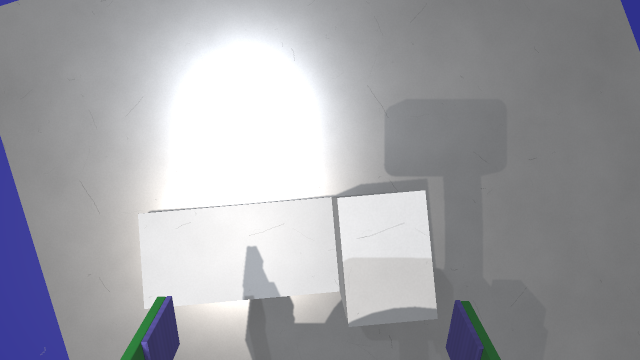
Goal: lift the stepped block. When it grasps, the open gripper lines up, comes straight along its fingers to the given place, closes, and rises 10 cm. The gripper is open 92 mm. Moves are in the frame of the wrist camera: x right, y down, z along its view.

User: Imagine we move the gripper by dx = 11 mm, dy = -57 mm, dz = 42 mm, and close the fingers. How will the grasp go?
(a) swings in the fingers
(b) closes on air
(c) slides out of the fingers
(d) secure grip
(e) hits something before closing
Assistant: d
